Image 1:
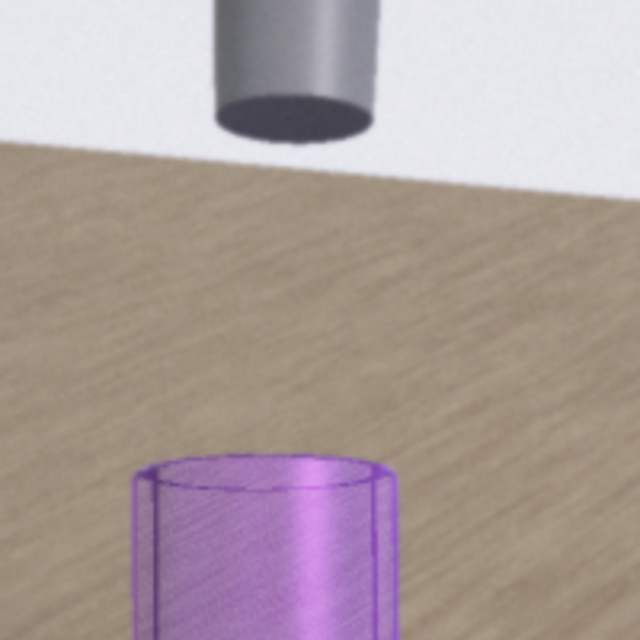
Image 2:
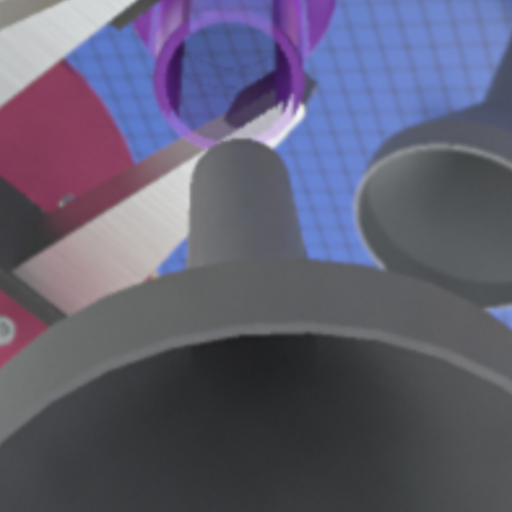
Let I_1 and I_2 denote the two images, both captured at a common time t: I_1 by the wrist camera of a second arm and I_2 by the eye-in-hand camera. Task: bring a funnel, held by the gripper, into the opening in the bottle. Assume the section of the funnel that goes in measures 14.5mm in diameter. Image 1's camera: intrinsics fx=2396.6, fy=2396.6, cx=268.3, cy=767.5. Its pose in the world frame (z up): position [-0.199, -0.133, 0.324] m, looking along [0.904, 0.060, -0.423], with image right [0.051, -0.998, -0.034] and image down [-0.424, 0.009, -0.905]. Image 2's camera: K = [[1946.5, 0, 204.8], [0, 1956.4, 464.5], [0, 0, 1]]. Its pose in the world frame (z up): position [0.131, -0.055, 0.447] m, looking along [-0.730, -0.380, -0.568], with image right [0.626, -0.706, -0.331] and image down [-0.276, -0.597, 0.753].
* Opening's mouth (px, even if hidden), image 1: (264, 473)
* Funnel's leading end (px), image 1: (293, 120)
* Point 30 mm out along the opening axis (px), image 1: (261, 61)
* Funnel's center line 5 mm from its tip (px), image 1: (295, 52)
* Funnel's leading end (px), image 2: (240, 184)
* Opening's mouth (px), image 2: (228, 83)
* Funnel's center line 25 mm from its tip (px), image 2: (248, 288)
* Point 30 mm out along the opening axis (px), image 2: (226, 186)
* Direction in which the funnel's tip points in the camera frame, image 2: [-0.02, -0.55, 0.83]
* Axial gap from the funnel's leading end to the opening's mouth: 25.6 mm
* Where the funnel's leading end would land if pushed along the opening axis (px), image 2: (241, 96)
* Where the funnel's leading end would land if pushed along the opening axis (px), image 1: (296, 472)
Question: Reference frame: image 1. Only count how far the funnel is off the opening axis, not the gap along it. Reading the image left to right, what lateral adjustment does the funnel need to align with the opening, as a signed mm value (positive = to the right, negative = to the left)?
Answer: -2.4 mm
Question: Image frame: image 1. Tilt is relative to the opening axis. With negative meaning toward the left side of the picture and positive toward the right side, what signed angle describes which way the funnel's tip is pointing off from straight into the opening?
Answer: -2°
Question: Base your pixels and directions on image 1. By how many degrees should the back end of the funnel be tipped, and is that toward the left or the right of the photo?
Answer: 2°, toward the left.
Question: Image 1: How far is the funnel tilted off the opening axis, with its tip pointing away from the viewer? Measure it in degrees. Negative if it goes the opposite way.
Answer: -2
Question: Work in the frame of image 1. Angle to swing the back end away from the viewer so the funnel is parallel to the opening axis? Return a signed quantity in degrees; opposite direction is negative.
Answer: -2
